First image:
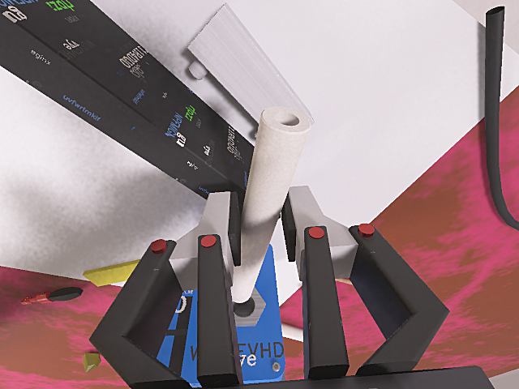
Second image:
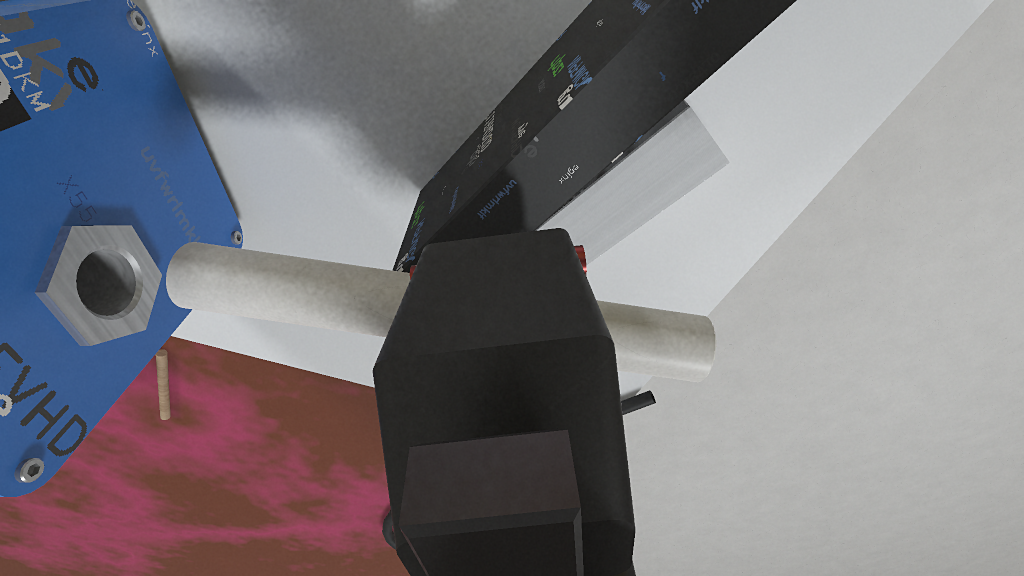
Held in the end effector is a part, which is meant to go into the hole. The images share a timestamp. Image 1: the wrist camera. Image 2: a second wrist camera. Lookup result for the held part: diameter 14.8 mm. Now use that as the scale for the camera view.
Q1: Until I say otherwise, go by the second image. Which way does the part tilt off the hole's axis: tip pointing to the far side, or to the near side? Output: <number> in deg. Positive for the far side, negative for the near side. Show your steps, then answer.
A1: If it were straight, the part would be seen about 54° from end-on
It's seen about 55° from end-on
Its tail end leans 55 - 54 = 1° to the far side, so its tip points to the near side
So: -1

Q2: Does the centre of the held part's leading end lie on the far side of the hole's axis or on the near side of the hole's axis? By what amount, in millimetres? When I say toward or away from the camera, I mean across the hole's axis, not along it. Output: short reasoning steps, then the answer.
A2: The second image: tip at (191, 275), hole at (112, 282)
The first image: tip at (239, 290), hole at (243, 304)
Let g be the gap along the axis, d the offset away from the second image's camera, and s the offset downward in the second image
s ≈ -1.3 mm
In the second image it looks 13.3 mm out along the axis: 0.74 g + 0.67 d = 13.3
In the first image it looks -2.2 mm across the axis (right is positive): 0.61 d + 0.79 s = -2.2
Solving: g = 19.7 mm, d = -1.9 mm
So: near side, 1.9 mm

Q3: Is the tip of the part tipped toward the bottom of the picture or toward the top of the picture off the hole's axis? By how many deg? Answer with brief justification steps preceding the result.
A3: Tip at (191, 275)
50 mm back along its center line: (415, 307)
If it were straight, that would be at (416, 271)
The difference has a component of 36.6 px toward the bottom of the picture
At about 4.53 px/mm, that's 36.6 / 4.53 = 8.1 mm
Its tail end leans asin(8.1 / 50) = 9° that way, so its tip points toward the top of the picture
So: up, 9°
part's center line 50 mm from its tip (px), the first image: (252, 244)
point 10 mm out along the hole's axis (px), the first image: (243, 297)
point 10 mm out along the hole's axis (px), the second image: (155, 281)
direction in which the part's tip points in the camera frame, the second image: [-0.99, -0.14, 0.00]
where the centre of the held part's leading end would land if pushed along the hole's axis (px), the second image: (104, 276)
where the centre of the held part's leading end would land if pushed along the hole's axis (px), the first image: (240, 305)
